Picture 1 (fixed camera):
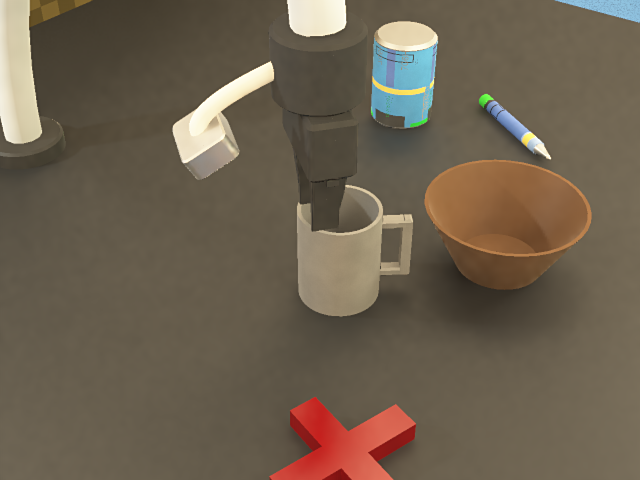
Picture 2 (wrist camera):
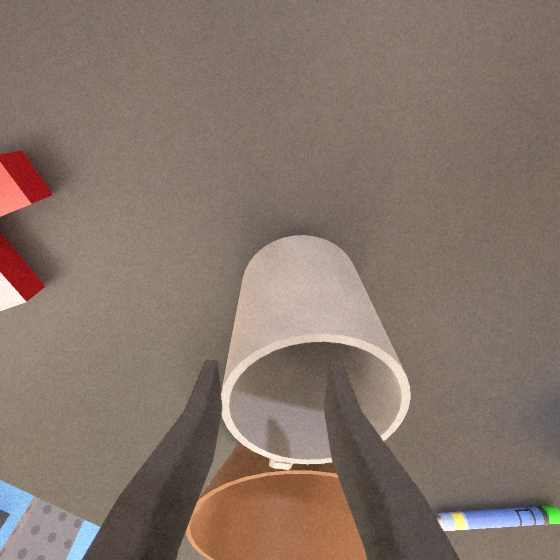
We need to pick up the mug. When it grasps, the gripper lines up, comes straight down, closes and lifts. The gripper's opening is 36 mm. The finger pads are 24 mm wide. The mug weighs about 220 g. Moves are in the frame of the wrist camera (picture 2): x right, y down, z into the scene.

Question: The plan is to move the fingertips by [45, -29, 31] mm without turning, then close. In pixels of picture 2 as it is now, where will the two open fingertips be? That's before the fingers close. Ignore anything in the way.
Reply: [337, 296] and [418, 297]

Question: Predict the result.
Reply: A finger hits the mug on the way in.
